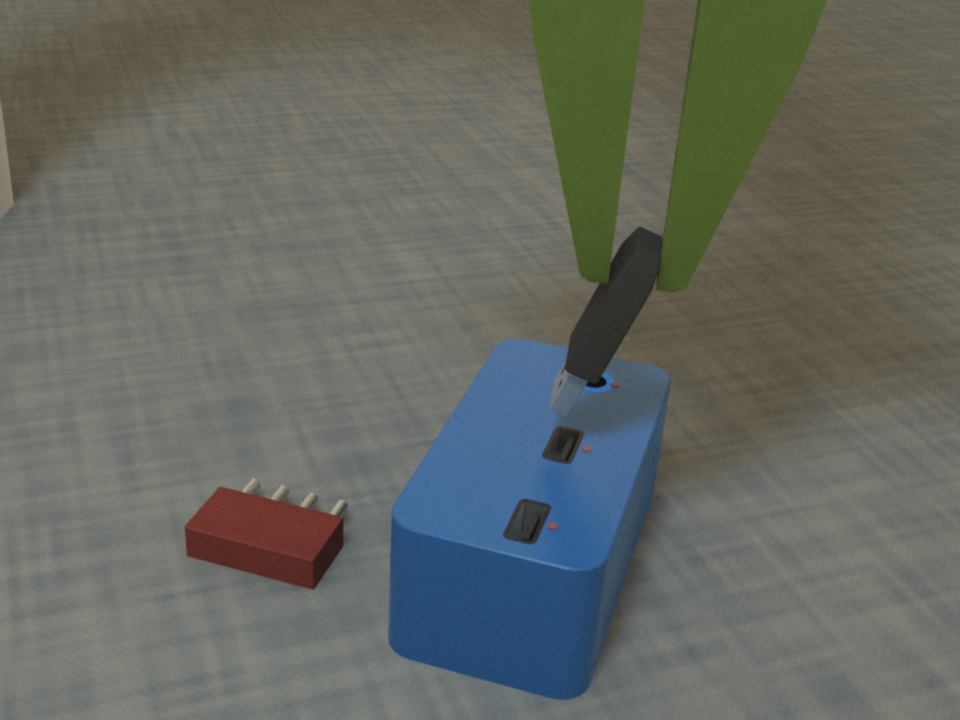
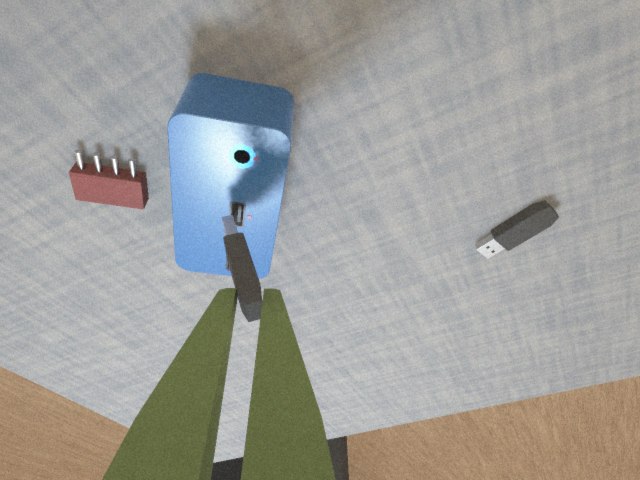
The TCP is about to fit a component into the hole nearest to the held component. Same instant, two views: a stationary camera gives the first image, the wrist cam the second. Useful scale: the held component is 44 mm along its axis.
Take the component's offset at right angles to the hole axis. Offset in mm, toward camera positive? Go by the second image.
2 mm
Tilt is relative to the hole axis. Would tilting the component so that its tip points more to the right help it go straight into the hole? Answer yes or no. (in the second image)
yes
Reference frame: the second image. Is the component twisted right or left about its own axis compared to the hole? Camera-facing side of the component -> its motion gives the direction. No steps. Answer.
Left
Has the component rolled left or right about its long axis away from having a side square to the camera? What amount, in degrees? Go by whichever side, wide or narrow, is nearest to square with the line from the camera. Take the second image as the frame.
Right, 5°
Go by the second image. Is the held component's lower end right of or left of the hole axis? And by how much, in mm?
Left, 3 mm
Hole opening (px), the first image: (563, 444)
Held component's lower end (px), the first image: (560, 399)
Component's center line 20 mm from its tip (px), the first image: (598, 332)
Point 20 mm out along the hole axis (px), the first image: (571, 369)
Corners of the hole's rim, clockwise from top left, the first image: (559, 428), (581, 432), (567, 461), (545, 456)
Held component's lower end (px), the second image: (228, 225)
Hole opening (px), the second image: (237, 214)
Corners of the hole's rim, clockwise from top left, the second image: (231, 203), (244, 204), (242, 226), (230, 224)
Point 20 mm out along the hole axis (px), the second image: (230, 247)
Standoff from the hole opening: 10 mm
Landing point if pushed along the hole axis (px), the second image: (232, 209)
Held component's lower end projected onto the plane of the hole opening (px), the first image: (556, 436)
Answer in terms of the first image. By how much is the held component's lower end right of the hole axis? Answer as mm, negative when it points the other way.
-2
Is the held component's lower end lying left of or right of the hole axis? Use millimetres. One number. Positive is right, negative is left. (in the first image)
-2
